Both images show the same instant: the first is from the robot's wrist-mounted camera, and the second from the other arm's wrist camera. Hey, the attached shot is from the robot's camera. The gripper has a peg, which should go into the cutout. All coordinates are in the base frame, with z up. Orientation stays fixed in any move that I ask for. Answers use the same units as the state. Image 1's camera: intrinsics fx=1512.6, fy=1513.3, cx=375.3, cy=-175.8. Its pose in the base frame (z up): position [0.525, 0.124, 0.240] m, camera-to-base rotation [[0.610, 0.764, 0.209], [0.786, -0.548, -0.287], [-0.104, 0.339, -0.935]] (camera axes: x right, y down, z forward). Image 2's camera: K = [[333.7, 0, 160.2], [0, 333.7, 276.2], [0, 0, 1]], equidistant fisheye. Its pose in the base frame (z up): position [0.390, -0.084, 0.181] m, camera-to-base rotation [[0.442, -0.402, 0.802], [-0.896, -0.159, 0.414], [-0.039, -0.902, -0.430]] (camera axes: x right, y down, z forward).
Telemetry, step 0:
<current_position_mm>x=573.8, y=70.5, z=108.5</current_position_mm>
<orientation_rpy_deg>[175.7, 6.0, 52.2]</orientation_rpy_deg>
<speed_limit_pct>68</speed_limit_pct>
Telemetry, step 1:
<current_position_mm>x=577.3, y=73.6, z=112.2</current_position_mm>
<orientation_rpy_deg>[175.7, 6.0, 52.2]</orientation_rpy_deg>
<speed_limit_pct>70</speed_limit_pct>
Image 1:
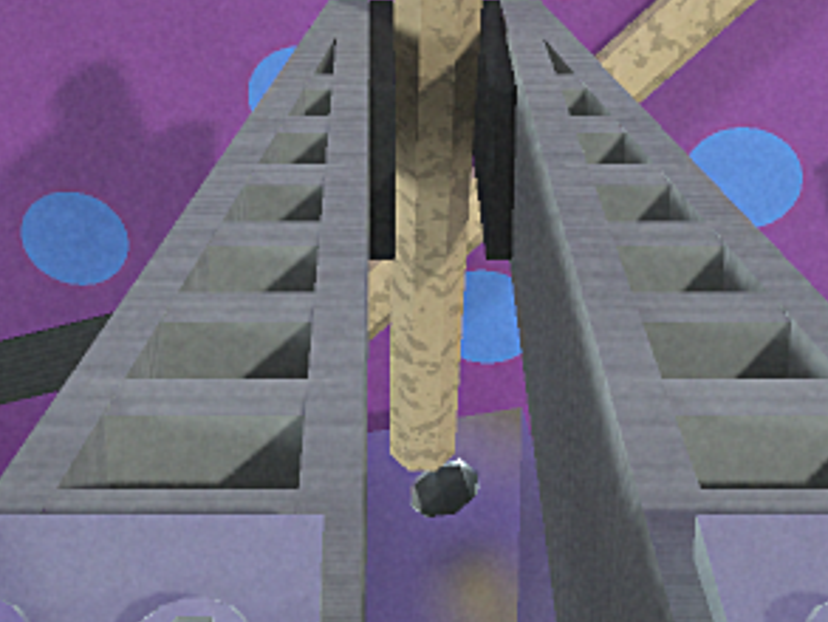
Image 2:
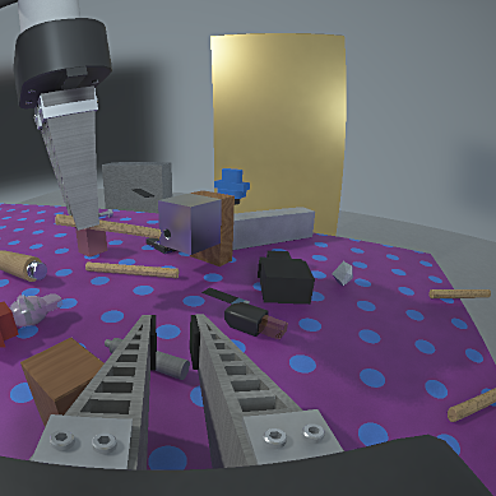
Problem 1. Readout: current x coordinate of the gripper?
577.3

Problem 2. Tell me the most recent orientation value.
[175.7, 6.0, 52.2]

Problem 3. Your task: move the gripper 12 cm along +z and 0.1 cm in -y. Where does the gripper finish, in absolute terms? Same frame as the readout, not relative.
x=577.3, y=72.6, z=232.2
